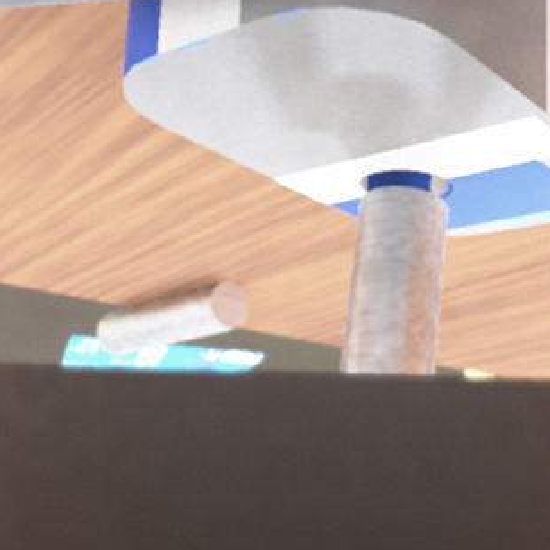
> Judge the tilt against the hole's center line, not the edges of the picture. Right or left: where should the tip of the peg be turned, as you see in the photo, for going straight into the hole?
left

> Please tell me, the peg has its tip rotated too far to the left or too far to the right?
Too far to the right.

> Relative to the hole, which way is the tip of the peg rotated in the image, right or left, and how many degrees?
Right, 4 degrees

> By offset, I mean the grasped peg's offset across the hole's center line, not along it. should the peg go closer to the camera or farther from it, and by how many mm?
farther from the camera, 2.5 mm

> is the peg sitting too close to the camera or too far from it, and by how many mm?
too close to the camera, 2.5 mm

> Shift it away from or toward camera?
Away

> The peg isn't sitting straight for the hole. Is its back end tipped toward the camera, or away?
Toward

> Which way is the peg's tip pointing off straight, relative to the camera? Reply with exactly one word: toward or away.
away

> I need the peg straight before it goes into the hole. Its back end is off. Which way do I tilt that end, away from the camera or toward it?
Away from the camera.
